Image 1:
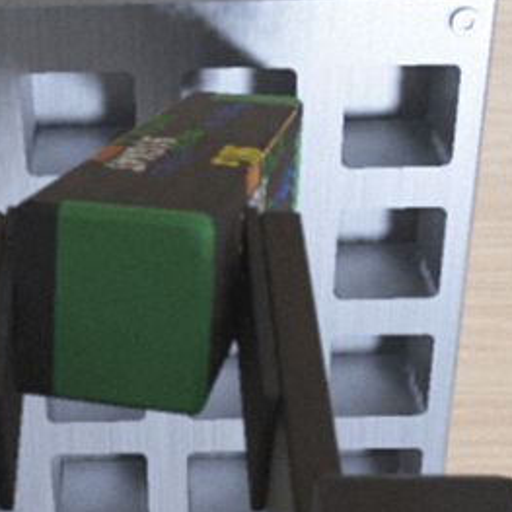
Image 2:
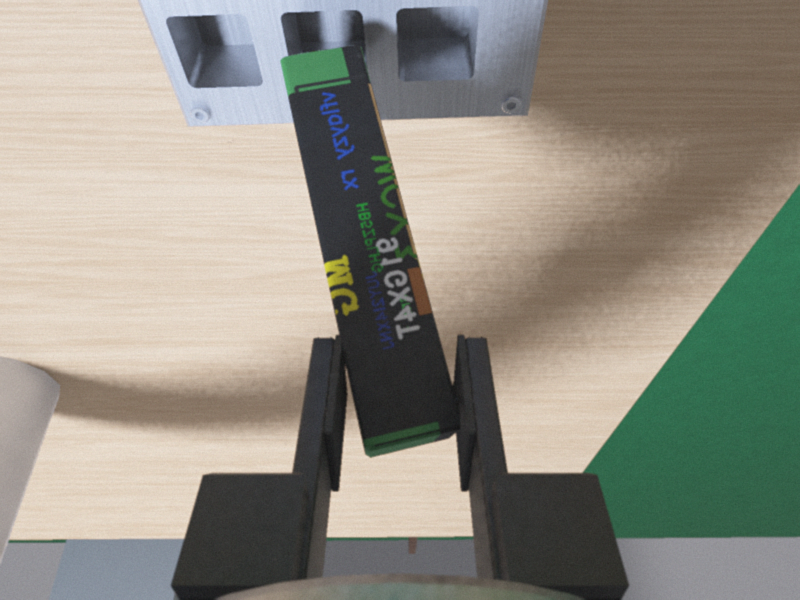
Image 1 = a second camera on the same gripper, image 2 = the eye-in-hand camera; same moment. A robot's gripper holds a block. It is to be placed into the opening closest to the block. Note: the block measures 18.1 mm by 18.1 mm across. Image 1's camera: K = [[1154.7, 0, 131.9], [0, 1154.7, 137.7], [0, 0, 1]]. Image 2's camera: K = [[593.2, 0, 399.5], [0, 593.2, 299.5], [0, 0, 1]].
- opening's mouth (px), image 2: (326, 49)
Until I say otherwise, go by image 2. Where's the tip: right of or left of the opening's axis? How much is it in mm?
0.0 mm
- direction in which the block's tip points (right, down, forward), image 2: [-0.23, -0.92, 0.30]
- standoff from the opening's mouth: 10.6 mm
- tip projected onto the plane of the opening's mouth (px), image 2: (326, 49)
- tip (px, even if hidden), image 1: (244, 149)
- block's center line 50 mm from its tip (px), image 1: (183, 220)
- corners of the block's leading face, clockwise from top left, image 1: (195, 95), (298, 102), (292, 204), (190, 195)
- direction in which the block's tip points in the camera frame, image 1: [0.23, -0.16, 0.96]
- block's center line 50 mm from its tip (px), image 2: (370, 272)
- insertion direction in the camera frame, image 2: [-0.01, -0.82, 0.58]
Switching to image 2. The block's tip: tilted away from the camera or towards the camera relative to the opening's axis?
towards
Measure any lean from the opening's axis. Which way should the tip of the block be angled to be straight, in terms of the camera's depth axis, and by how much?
Away from the camera, 14.0°
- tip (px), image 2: (323, 75)
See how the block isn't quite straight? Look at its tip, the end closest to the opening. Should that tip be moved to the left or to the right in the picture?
Right
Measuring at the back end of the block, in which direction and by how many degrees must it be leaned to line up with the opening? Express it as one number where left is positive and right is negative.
+16.2°
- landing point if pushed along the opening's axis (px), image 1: (239, 121)
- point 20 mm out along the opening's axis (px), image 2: (320, 101)
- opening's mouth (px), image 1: (239, 121)
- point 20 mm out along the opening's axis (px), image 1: (249, 177)
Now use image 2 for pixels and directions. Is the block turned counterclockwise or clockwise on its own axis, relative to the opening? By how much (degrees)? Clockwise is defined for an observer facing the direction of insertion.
clockwise, 1.9°
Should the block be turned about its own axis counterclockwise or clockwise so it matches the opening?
counterclockwise
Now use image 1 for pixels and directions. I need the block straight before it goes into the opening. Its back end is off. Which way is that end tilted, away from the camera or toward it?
Toward the camera.
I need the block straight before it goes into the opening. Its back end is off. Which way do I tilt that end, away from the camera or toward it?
Away from the camera.
